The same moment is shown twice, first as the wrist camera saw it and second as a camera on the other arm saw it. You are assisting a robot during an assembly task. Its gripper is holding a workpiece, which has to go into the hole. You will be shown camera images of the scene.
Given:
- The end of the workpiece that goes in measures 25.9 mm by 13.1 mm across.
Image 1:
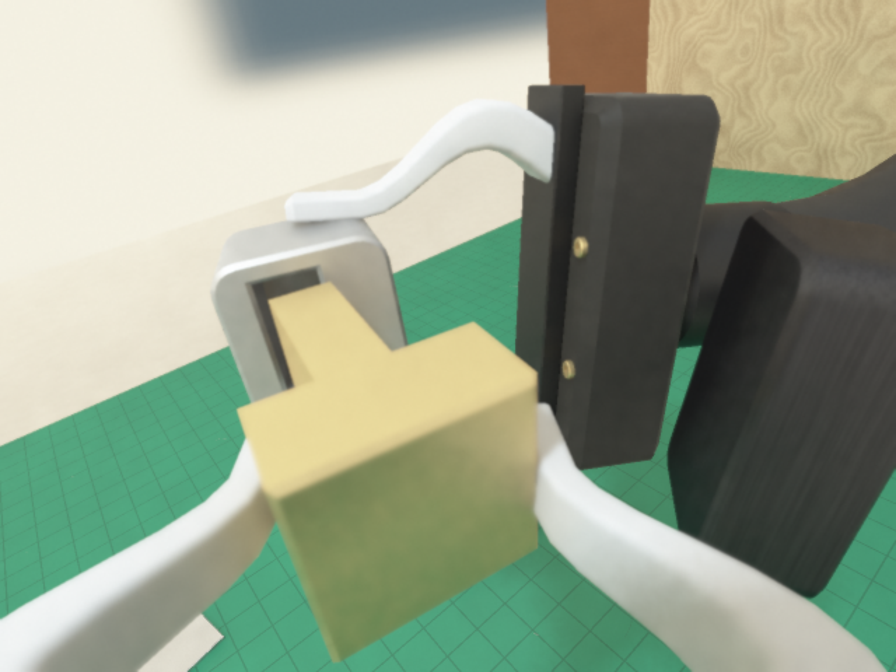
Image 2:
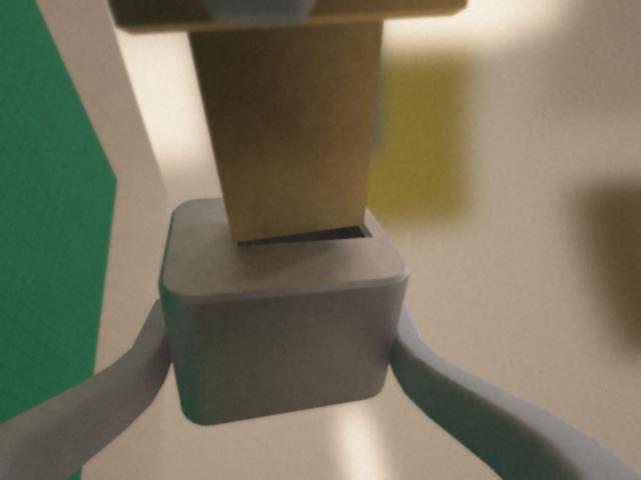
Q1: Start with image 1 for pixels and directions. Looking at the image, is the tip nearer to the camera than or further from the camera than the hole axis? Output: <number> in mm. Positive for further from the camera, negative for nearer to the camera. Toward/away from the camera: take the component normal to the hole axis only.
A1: 1.0

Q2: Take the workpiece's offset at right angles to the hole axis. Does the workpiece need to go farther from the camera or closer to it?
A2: Closer to the camera, by 1.0 mm.

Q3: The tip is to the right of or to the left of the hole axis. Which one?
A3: right

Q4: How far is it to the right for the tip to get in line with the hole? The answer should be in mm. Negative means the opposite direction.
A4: -2.0
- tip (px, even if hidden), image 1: (312, 340)
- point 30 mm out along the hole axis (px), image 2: (304, 74)
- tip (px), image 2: (295, 217)
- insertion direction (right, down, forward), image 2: [-0.06, 0.86, 0.51]

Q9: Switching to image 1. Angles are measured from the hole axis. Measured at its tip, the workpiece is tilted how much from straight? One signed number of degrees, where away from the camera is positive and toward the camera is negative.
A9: -5°

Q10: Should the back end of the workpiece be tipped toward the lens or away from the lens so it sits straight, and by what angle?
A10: Toward the lens, 5°
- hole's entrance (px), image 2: (298, 222)
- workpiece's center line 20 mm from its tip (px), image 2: (289, 128)
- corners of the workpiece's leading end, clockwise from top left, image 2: (237, 208), (343, 195), (356, 225), (239, 242)

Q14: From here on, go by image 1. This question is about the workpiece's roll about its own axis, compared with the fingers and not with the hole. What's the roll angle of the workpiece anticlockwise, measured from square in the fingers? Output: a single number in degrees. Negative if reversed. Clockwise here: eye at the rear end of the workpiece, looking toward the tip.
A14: 8
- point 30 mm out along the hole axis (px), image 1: (310, 401)

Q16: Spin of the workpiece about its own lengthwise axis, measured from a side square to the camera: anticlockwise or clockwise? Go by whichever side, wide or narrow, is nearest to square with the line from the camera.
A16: clockwise
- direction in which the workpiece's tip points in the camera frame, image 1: [-0.48, -0.43, 0.76]
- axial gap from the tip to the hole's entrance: 2.5 mm
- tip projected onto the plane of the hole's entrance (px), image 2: (294, 227)

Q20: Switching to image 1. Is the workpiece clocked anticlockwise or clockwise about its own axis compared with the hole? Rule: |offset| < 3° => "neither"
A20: neither
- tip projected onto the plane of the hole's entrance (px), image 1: (311, 336)
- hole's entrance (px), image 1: (301, 333)

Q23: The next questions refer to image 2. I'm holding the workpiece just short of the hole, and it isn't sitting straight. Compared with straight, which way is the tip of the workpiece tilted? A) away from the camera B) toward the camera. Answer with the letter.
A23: A

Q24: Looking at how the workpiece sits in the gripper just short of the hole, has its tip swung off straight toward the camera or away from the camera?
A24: Its tip has swung 12° away from the camera.
